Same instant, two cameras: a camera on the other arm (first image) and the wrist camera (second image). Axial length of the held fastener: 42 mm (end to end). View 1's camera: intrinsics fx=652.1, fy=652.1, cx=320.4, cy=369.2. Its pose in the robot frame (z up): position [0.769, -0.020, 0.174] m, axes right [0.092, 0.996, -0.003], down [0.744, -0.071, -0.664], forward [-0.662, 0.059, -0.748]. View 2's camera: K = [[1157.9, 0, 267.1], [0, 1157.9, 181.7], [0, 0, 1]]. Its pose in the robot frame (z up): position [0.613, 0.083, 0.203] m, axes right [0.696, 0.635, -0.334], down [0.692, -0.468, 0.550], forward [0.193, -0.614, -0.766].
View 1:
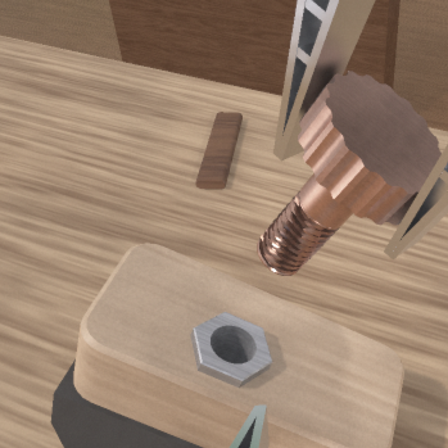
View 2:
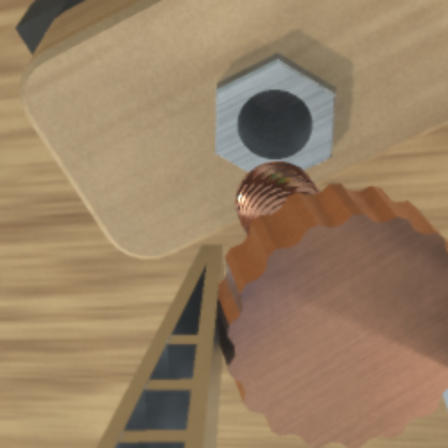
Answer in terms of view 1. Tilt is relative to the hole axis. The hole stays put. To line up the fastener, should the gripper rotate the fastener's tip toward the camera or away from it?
Rotate the tip 2° toward the camera.
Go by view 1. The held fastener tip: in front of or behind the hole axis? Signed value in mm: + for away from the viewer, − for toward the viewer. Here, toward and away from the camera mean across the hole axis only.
2
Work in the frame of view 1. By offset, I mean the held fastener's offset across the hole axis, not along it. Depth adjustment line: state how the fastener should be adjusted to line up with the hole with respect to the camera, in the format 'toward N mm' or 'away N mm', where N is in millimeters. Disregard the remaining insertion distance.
toward 2 mm
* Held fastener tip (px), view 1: [277, 255]
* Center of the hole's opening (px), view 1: [233, 344]
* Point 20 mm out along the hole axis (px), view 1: [254, 296]
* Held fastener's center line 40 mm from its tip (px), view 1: [382, 139]
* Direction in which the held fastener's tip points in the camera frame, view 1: [-0.55, 0.43, 0.72]
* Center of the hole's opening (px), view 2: [274, 125]
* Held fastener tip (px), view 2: [274, 198]
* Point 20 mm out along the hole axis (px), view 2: [274, 174]
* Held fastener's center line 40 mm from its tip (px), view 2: [351, 327]
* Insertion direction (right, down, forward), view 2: [0.01, -0.42, 0.91]
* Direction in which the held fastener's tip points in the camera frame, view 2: [-0.21, -0.35, 0.91]
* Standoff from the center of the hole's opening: 33 mm
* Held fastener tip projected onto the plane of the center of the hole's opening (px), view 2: [274, 111]
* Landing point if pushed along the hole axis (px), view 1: [239, 340]
